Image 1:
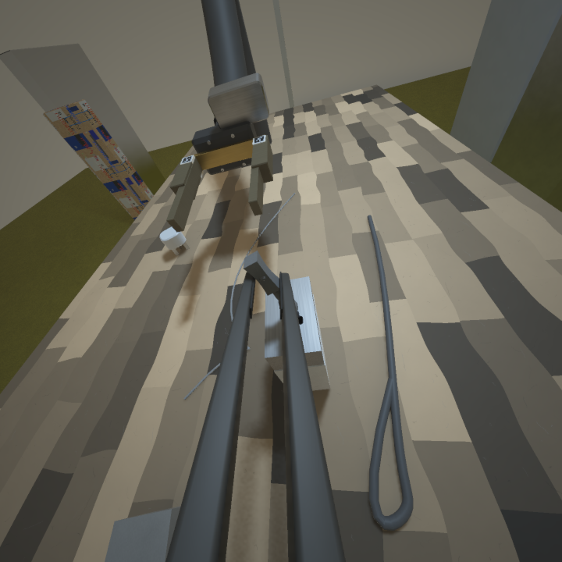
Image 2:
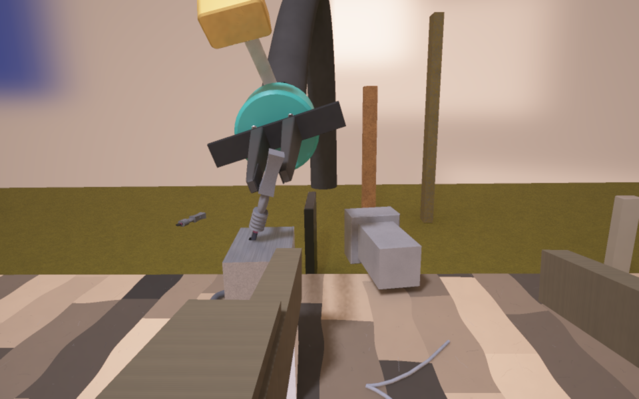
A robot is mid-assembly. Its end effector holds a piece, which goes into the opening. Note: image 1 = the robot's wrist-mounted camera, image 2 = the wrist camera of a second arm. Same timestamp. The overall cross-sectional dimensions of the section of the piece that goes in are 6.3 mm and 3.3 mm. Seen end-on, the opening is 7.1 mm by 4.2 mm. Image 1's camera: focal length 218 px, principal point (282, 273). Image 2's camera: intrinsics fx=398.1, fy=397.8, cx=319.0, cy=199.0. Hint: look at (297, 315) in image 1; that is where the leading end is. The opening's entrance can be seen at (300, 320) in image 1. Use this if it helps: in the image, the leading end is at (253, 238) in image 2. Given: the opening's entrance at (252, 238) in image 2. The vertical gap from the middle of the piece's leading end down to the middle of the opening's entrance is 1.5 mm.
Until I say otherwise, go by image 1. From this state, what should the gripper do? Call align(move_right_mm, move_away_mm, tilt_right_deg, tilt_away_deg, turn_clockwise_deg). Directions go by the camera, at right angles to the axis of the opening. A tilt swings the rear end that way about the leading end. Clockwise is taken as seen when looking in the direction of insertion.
align(0.9, -3.8, 16, -12, 5)
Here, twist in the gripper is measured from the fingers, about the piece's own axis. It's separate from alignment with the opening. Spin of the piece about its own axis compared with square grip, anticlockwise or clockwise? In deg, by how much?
Unclear from this view: probably between 4° clockwise and 28° anticlockwise. A closer look or another angle would help.
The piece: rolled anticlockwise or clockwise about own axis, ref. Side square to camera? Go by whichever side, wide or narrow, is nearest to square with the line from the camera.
Clockwise
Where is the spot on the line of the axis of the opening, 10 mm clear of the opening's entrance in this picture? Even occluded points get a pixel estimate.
(298, 313)
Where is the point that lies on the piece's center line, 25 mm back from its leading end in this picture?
(280, 294)
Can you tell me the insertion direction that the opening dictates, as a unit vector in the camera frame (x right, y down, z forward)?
[0.22, 0.64, 0.73]
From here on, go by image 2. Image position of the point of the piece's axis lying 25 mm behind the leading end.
(262, 204)
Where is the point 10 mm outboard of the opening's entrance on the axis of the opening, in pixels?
(251, 224)
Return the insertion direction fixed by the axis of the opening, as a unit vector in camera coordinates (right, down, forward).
[0.01, 0.97, 0.24]
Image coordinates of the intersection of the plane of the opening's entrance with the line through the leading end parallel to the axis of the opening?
(253, 240)
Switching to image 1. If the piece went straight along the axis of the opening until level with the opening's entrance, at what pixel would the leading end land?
(297, 316)
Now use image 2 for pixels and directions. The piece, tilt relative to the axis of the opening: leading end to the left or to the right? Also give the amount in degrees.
Left, 16°
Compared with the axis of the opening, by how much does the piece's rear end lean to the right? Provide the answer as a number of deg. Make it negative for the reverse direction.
16
